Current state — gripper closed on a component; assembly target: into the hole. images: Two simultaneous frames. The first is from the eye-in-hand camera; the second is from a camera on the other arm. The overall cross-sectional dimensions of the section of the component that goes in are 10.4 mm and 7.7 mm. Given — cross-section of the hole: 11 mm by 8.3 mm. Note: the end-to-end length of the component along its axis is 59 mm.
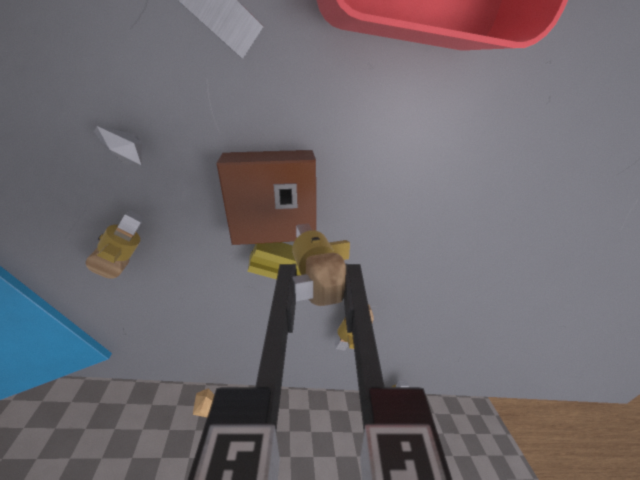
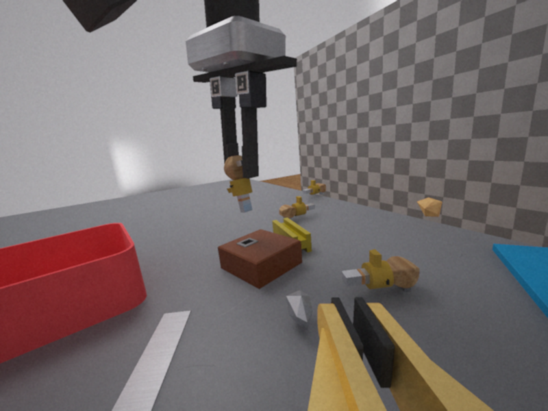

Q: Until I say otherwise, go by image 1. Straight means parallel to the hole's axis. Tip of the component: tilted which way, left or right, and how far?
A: 9.5° to the left

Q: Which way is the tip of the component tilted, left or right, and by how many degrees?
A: Left, 9.5 degrees

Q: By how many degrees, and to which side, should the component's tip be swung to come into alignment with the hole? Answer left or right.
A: 9.5 degrees, right

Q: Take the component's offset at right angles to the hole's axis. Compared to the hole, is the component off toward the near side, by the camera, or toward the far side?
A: Toward the far side, 11 mm.

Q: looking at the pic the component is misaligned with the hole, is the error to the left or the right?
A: to the right

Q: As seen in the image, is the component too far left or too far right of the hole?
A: Too far right

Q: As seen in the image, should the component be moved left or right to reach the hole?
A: Left
